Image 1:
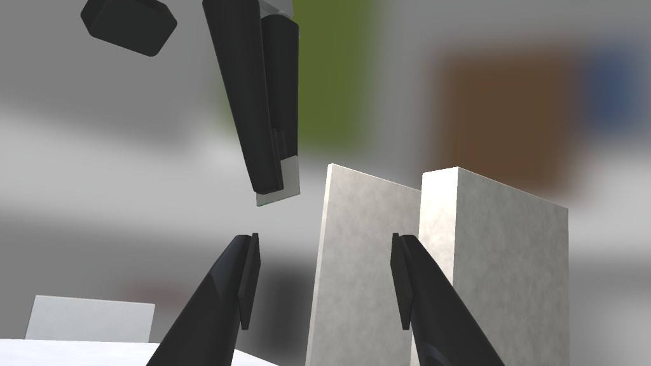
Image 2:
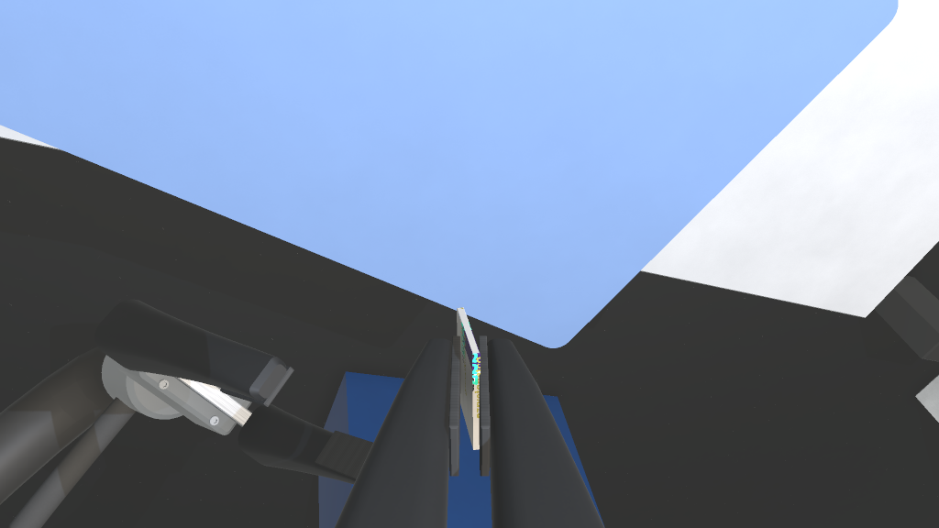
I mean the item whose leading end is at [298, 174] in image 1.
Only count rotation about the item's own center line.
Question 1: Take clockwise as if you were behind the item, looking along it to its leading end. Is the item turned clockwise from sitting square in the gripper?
No
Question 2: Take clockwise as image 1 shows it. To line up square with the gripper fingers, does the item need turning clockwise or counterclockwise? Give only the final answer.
Counterclockwise
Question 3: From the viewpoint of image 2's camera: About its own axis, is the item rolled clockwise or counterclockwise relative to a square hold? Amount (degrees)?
Counterclockwise, 11°
